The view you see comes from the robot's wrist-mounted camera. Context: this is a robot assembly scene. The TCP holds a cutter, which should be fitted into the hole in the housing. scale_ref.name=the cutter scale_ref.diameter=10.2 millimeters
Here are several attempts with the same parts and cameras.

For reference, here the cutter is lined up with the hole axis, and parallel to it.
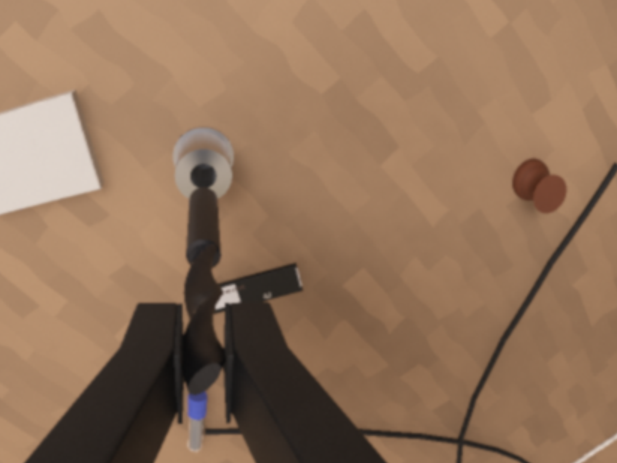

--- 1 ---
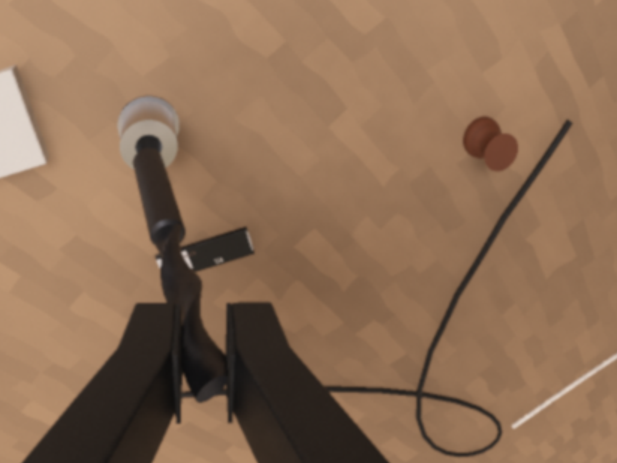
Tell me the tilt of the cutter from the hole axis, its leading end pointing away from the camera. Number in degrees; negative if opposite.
-6.6
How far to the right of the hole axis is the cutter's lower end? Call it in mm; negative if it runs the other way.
-0.5
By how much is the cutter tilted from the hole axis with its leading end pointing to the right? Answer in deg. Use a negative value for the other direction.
-7.5
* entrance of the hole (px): (148, 147)
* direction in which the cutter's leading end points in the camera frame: [-0.23, -0.67, 0.70]

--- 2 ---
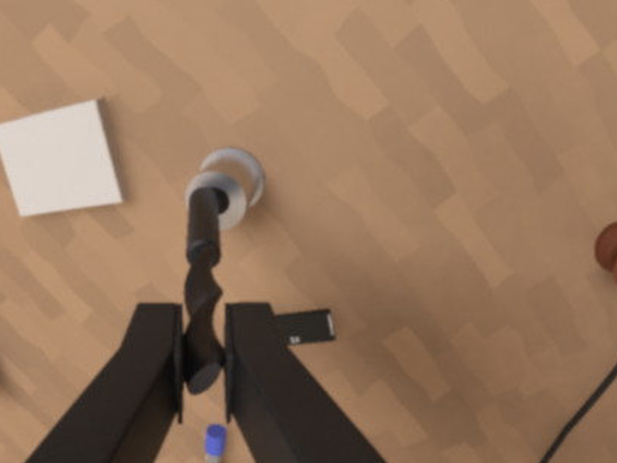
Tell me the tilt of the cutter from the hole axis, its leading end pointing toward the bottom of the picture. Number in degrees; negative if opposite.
-1.7
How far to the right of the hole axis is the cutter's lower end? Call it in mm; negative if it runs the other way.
-3.6
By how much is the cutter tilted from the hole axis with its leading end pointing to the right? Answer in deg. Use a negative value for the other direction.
-16.1
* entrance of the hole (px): (215, 201)
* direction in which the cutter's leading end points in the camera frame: [-0.02, -0.52, 0.85]
